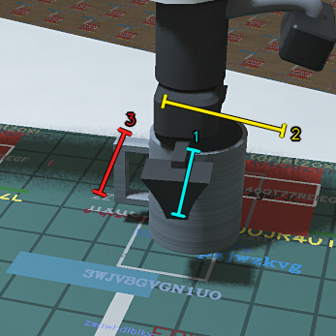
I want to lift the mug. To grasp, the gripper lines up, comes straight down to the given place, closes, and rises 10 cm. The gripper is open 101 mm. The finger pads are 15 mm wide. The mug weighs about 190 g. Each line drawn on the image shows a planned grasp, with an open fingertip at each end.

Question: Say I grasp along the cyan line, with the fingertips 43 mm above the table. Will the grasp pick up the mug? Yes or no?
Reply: Yes
